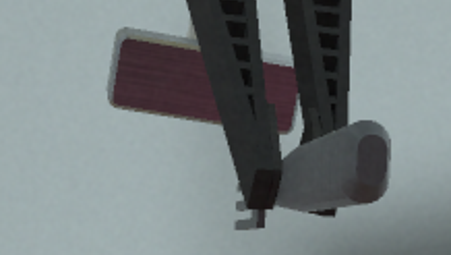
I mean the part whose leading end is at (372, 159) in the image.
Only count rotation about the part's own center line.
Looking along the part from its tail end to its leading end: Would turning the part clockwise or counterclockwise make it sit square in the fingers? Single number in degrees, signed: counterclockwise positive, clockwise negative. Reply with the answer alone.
1

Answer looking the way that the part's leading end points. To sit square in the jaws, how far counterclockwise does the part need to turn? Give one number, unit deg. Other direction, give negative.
1

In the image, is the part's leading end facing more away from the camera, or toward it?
Toward
